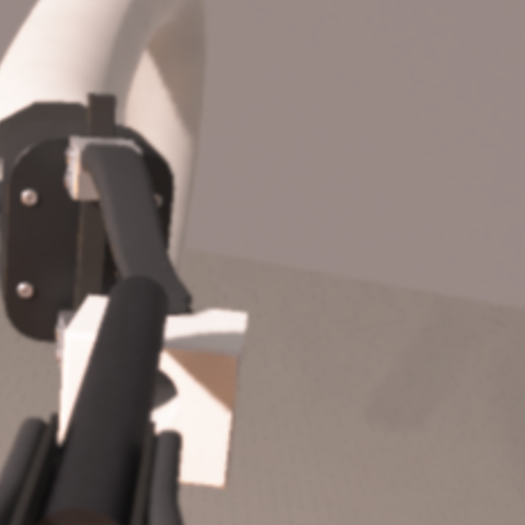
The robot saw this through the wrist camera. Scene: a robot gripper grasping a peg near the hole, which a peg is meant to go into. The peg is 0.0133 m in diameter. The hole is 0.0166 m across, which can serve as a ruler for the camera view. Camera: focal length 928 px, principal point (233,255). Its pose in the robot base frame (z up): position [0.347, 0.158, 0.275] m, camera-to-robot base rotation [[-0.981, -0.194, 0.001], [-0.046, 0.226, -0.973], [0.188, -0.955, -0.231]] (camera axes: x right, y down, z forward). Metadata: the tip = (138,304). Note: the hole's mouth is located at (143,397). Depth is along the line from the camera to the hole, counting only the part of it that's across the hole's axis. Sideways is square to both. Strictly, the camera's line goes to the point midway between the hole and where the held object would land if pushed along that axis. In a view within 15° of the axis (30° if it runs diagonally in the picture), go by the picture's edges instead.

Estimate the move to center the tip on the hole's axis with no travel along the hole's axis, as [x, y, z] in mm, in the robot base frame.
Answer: [-4.0, -1.0, -24.9]
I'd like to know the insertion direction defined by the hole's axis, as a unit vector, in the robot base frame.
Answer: [0.00, -1.00, 0.04]
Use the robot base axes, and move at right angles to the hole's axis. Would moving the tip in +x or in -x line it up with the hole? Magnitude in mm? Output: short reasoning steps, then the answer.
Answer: Move right ≈ 8.8 mm, along [-0.98, -0.01, -0.20]
Move away from the camera ≈ 23.6 mm, along [0.20, -0.04, -0.98]
x: 8.8 × -0.98 + 23.6 × 0.2 = -3.9 mm
Final answer: 3.9 mm -x
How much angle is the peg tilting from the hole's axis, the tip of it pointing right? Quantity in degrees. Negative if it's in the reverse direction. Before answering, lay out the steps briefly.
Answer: Tip at (138,304)
50 mm back along its center line: (111,419)
If it were straight, that would be at (91,401)
The difference has a component of 24.3 px right
At about 6.13 px/mm, that's 24.3 / 6.13 = 4.0 mm
Its back end leans asin(4.0 / 50) = 5° that way, so its tip points left
Final answer: -5
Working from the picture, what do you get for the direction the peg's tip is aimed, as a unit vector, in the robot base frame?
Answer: [0.07, -0.99, 0.09]
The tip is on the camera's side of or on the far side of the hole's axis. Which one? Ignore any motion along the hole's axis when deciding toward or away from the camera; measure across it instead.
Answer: Camera's side
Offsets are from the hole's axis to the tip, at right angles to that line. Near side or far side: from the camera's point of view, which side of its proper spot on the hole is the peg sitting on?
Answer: Near side
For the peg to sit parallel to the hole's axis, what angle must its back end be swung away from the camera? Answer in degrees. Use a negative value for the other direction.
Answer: -2
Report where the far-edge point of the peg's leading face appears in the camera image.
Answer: (127,331)
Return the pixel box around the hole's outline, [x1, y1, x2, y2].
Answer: [108, 363, 179, 430]
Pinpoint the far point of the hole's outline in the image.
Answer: (131,427)
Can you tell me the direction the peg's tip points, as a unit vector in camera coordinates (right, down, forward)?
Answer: [-0.01, -0.33, 0.95]
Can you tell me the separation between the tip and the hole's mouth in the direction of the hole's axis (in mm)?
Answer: 8.1
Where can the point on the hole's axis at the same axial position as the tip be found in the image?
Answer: (138,412)
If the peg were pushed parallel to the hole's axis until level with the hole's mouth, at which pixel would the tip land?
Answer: (143,293)
